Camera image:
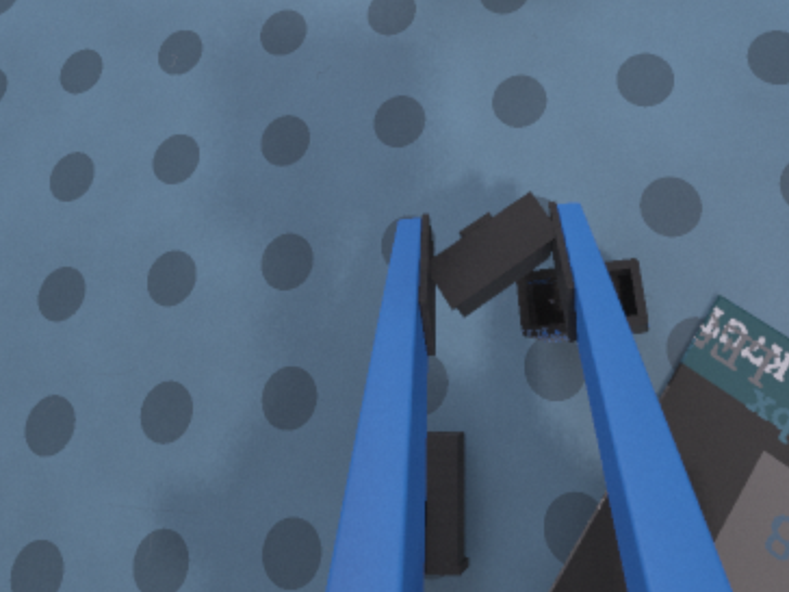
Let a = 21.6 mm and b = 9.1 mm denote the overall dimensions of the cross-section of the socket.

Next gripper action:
Swing the held plug's rear end 9° to the left, pivoting on its leading end. Twist it 29° clockwise, as seen from its rear end. Shift the held plug 17 mm to the right and 5 mm toward the bottom of the picture. Then slide it straight in.

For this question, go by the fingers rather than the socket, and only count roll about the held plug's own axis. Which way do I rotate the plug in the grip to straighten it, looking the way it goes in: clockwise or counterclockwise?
clockwise

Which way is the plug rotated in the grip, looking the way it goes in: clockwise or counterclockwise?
counterclockwise
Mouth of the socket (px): (580,297)
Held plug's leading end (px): (495,270)
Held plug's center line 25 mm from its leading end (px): (492,252)
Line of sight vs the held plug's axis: 7°

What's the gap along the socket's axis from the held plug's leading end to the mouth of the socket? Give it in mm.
Unclear from nearly end-on: about 0 to 6 mm. A side view would help.
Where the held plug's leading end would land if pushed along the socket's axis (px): (496,271)
